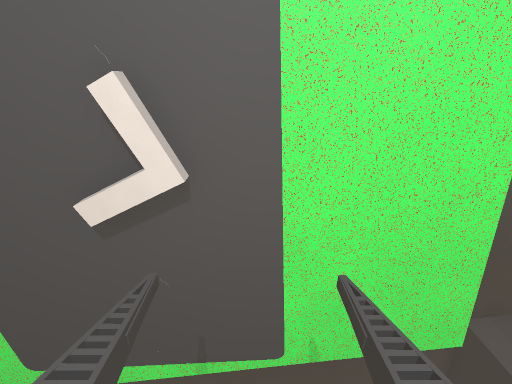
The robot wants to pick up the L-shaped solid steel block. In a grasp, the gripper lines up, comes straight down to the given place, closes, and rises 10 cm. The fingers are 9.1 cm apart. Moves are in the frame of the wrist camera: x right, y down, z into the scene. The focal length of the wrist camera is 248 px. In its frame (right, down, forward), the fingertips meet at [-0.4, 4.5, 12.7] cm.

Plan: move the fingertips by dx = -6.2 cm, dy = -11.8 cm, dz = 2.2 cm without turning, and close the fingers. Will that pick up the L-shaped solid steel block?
No

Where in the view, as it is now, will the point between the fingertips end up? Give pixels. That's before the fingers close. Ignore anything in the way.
[146, 70]

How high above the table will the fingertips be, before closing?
0.9 cm
